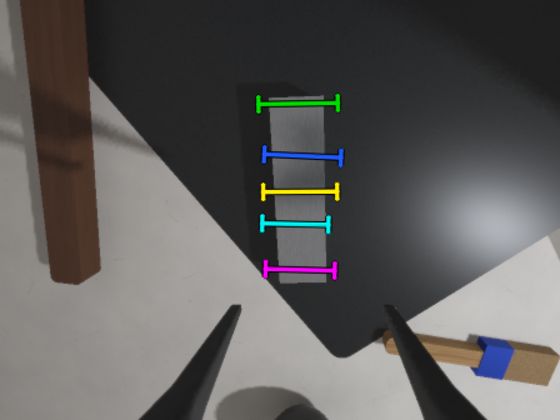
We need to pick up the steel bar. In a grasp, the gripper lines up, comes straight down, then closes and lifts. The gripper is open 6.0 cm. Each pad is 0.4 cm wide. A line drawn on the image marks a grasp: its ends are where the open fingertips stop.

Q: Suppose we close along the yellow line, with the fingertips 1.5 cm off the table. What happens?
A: It's held firmly, and lifts cleanly.
